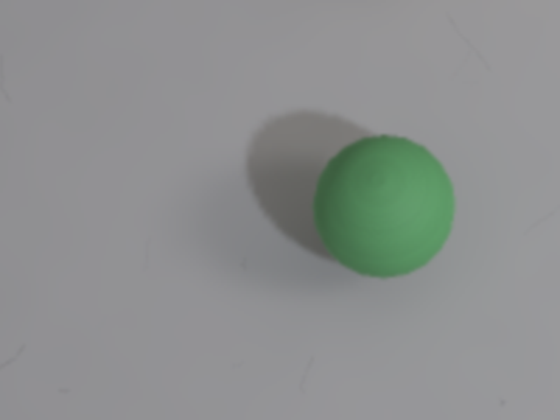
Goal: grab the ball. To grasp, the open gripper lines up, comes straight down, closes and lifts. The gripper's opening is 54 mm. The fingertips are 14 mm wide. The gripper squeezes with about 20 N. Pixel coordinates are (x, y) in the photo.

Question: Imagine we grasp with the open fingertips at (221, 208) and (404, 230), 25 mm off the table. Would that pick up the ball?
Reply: No.
